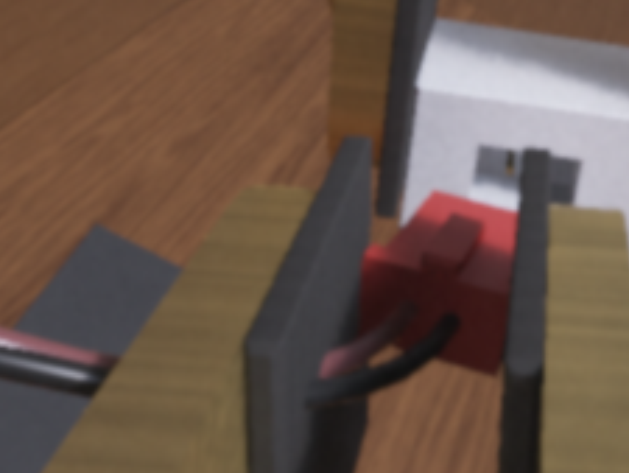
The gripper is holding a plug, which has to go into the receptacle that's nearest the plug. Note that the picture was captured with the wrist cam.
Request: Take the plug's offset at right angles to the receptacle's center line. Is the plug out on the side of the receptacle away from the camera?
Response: No
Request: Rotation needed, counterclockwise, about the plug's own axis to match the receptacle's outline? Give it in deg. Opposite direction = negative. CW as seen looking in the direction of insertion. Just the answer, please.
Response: 1.3
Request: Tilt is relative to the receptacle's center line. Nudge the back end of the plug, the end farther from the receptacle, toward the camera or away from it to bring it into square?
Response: Away from it
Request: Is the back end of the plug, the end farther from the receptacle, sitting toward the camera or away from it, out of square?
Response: Toward the camera
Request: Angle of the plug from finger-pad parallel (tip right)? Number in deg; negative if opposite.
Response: 9.0
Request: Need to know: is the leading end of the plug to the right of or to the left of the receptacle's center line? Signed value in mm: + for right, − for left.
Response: -3.5
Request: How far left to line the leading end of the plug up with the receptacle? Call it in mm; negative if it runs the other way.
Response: -3.5
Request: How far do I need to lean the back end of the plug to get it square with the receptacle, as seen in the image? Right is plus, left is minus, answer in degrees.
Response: 10.5°
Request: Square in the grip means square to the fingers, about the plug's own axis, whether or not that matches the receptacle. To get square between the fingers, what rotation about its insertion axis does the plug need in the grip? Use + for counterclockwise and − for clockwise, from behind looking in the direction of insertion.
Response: 7.8°
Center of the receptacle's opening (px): (525, 181)
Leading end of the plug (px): (481, 233)
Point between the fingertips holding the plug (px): (443, 288)
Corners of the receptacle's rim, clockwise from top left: (478, 144), (583, 159), (571, 217), (469, 203)
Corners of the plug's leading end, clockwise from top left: (434, 188), (540, 215), (527, 278), (423, 250)
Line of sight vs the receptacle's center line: 29.1°
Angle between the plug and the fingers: 12.1°
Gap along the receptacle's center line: 10.4 mm
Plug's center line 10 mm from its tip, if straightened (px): (473, 308)
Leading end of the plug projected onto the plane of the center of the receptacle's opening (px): (487, 171)
